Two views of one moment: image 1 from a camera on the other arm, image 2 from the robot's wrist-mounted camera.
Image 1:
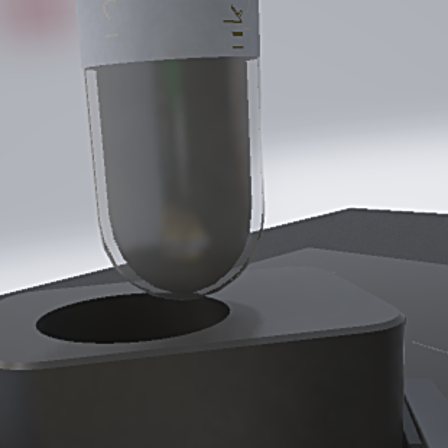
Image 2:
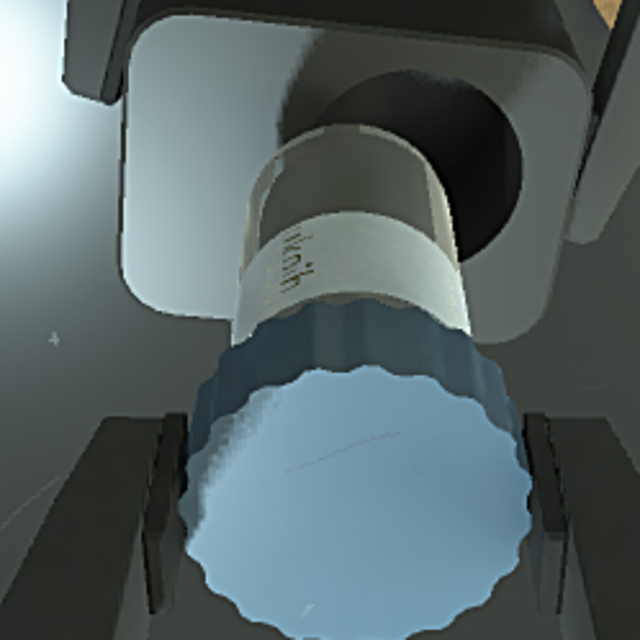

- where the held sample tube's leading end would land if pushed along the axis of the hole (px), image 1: (186, 307)
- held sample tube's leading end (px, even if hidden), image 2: (346, 184)
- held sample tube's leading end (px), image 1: (185, 296)
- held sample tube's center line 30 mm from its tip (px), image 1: (170, 52)
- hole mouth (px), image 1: (133, 315)

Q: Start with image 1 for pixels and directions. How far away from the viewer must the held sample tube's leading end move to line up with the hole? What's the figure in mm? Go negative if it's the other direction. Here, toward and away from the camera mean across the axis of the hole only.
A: -1.9

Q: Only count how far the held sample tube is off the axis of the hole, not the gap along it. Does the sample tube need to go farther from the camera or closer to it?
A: Closer to the camera, by 1.9 mm.
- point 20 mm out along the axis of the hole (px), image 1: (120, 156)
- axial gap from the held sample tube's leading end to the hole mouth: 1.5 mm
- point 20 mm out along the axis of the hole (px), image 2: (421, 261)

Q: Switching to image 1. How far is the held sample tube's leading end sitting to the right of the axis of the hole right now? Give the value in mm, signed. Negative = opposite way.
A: 7.0

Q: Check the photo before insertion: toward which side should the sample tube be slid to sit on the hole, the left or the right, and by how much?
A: The left, 7.0 mm
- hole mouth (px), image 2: (411, 176)
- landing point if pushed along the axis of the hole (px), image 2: (346, 178)
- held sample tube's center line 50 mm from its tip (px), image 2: (354, 449)
